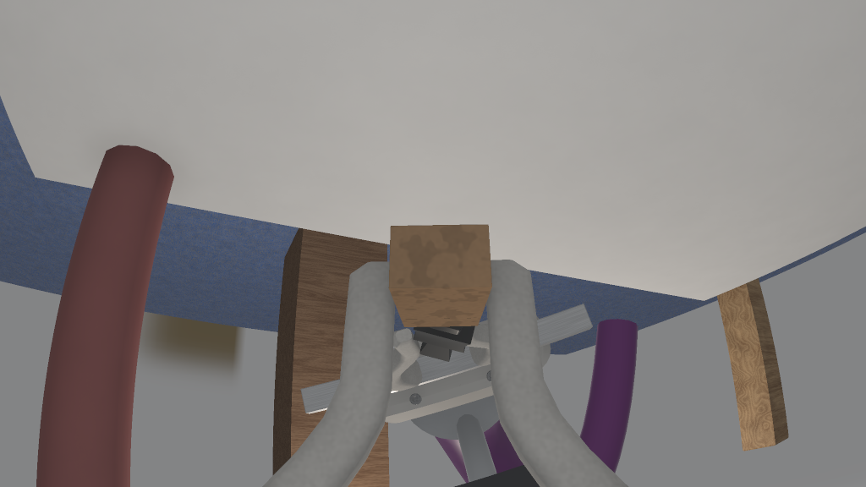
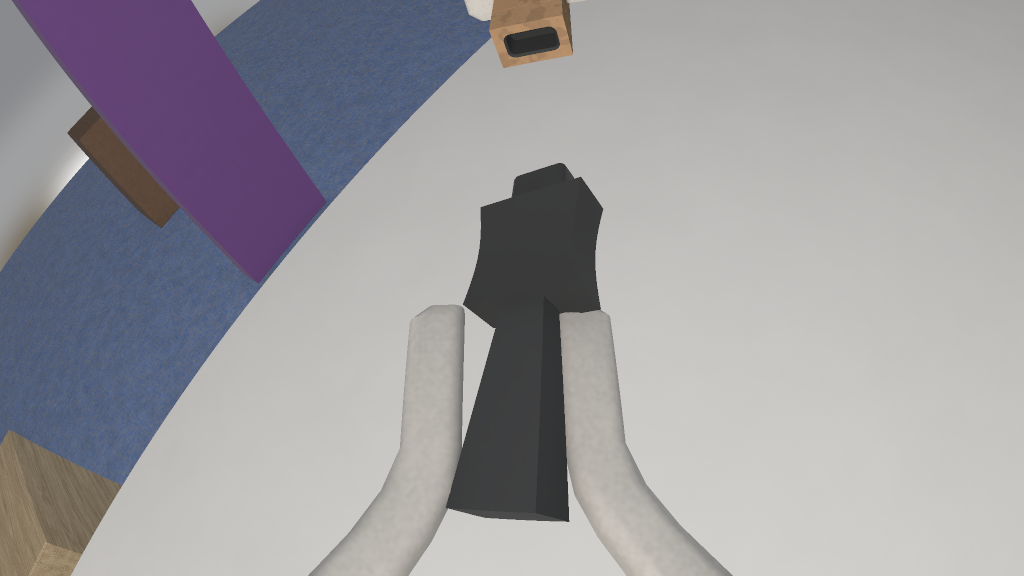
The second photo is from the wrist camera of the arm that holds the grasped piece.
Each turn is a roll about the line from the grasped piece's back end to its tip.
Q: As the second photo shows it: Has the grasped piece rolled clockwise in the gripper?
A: no
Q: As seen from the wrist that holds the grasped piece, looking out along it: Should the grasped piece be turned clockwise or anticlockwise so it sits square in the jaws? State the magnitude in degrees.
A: clockwise, 31°
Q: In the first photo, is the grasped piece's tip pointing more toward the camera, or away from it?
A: toward
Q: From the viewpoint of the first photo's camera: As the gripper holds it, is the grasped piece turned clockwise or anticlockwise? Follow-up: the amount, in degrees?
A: clockwise, 31°
